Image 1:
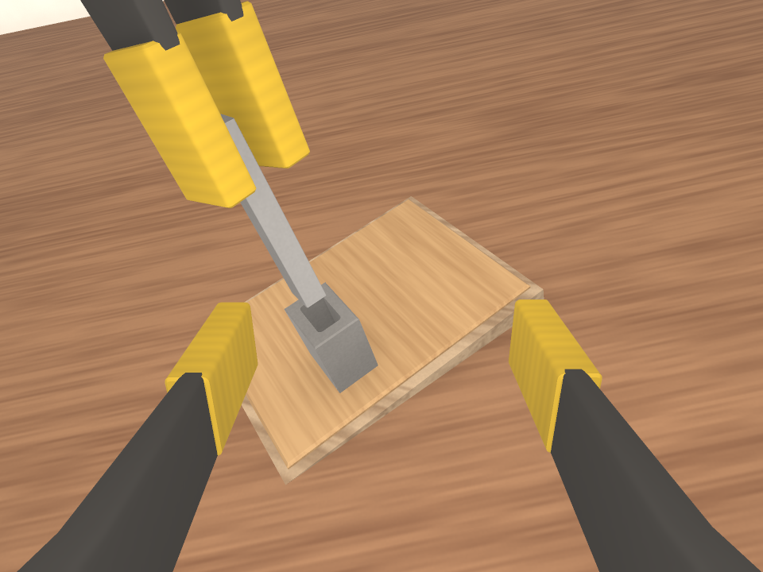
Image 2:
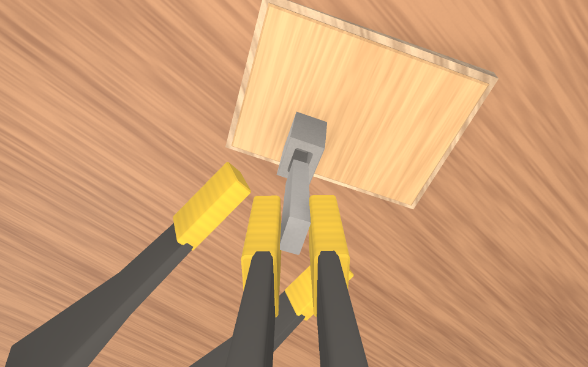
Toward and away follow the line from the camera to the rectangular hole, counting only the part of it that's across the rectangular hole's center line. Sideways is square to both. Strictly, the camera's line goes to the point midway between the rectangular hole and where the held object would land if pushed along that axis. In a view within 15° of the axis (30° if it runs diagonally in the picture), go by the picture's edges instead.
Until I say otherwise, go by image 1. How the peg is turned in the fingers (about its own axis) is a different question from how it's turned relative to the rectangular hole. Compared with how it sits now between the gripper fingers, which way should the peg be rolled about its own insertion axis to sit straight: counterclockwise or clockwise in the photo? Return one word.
counterclockwise
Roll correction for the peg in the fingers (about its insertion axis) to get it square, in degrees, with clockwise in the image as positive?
-18°
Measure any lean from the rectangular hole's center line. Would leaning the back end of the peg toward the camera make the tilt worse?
No
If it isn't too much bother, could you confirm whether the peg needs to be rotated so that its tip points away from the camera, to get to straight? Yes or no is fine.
Yes
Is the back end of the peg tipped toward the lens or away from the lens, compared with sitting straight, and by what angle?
Away from the lens, 13°
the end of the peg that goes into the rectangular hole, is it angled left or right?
right
